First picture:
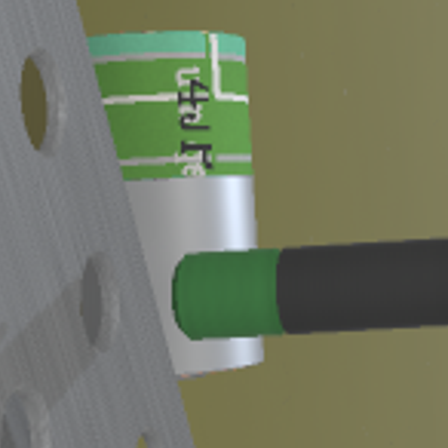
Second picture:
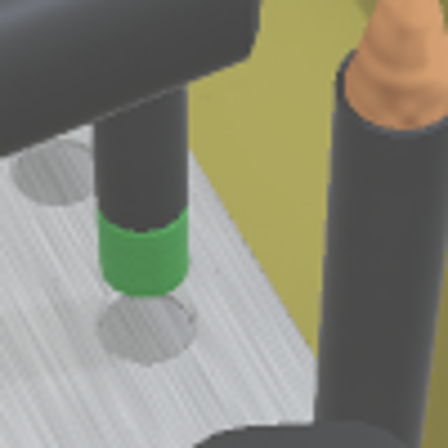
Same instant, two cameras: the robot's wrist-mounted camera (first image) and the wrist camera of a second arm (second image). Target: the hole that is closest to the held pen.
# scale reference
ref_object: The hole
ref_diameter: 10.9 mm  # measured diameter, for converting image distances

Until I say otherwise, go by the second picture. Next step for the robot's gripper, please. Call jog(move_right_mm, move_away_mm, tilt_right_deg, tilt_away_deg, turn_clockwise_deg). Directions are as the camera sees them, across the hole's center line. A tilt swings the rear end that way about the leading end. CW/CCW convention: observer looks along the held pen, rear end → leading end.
jog(0.0, 0.0, 0, 0, 0)
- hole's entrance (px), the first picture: (101, 301)
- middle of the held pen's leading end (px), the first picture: (183, 297)
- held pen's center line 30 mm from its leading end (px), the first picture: (434, 282)
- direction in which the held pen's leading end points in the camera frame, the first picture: [-1.00, 0.06, 0.06]
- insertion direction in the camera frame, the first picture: [-1.00, 0.06, 0.06]
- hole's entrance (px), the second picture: (146, 322)
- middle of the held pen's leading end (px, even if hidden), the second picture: (144, 269)
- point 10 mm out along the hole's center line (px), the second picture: (144, 268)
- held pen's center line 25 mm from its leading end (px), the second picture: (138, 116)
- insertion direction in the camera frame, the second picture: [-0.03, 0.47, 0.88]
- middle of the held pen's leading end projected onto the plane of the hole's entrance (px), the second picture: (146, 322)
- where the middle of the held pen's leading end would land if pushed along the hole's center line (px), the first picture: (101, 301)
